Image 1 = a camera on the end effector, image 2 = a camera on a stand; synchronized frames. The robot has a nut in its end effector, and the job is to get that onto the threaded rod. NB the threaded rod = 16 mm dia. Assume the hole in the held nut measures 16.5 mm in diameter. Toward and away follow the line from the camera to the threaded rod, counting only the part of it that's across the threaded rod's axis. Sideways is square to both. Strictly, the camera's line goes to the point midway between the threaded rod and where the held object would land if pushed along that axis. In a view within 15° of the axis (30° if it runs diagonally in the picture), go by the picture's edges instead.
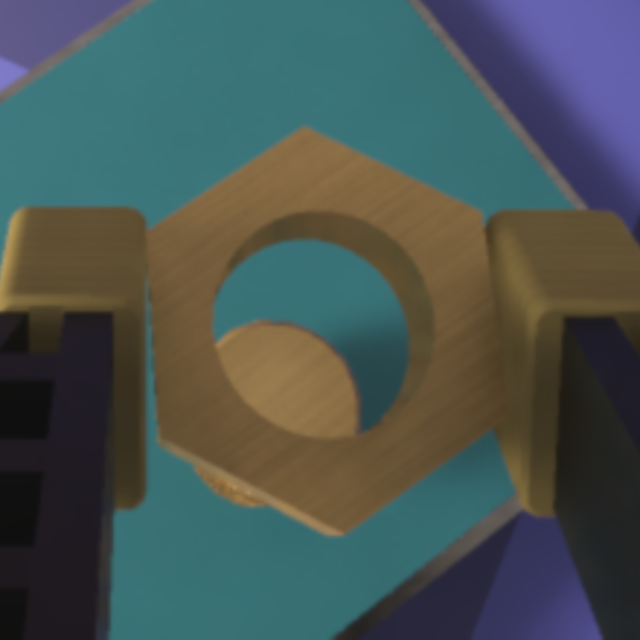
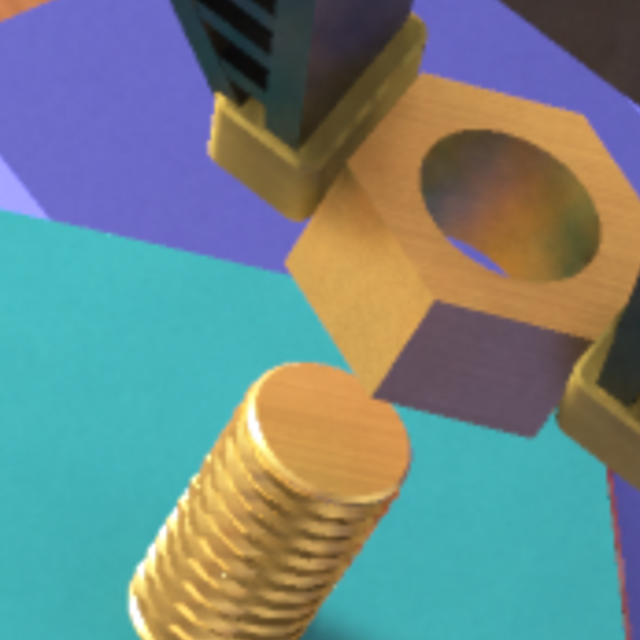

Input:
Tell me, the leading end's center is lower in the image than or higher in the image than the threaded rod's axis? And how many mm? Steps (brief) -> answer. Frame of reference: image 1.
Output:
Leading end at (308, 341), threaded rod at (275, 408)
Gap along the axis ≈ 15.6 mm
Pushed straight on, it lands at (293, 360)
Its miss has a component of 48.1 px toward the top of the picture
Scale that way ≈ 11.59 px/mm
Offset = 48.1 / 11.59 = 4.2 mm
So: 4.2 mm higher
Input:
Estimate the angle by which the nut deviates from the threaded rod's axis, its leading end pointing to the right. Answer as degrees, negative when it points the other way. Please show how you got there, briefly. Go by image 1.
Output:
Leading end at (308, 341)
10 mm back along its center line: (319, 327)
If it were straight, that would be at (319, 327)
The difference has a component of 0.0 px to the right
At about 13.12 px/mm, that's 0.0 / 13.12 = 0.0 mm
Its rear end leans asin(0.0 / 10) = 0° that way
So: 0
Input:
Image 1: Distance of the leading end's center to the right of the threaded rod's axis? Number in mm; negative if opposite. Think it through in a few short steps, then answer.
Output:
Leading end at (308, 341), threaded rod at (275, 408)
Gap along the axis ≈ 15.6 mm
Pushed straight on, it lands at (293, 360)
Its miss has a component of 19.7 px to the right
Scale that way ≈ 11.14 px/mm
Offset = 19.7 / 11.14 = 1.8 mm
So: 1.8
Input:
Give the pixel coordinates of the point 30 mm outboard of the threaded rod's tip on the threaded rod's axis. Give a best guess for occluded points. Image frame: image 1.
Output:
(303, 378)
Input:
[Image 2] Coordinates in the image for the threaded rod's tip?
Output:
(332, 429)
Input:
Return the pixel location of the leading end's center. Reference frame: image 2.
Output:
(444, 306)
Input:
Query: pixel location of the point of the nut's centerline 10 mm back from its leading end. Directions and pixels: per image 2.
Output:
(492, 232)
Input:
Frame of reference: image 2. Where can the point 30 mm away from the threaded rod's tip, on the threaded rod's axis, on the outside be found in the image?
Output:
(474, 210)
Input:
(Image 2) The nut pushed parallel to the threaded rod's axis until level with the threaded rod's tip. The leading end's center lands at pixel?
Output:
(371, 417)
